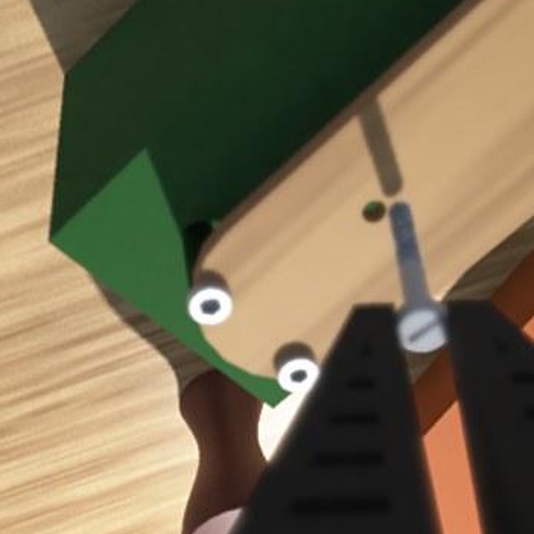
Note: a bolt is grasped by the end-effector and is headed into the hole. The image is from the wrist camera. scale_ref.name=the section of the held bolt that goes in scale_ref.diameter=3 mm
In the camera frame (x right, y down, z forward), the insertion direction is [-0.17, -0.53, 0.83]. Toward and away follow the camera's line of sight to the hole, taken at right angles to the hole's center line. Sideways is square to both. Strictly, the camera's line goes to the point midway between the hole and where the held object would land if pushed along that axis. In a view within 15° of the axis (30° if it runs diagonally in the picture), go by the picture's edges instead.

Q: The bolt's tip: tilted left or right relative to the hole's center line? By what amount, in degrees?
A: Right, 8 degrees
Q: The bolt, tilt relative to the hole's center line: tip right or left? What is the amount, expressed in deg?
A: Right, 8 degrees
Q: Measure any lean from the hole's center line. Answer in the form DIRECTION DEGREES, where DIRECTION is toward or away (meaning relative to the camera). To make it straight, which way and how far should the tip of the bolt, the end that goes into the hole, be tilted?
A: toward 4
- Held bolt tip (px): (399, 210)
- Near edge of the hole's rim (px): (369, 202)
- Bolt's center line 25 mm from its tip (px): (421, 323)
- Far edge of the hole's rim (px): (379, 221)
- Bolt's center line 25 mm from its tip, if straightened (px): (460, 321)
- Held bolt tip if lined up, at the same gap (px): (377, 218)
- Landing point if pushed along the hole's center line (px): (395, 203)
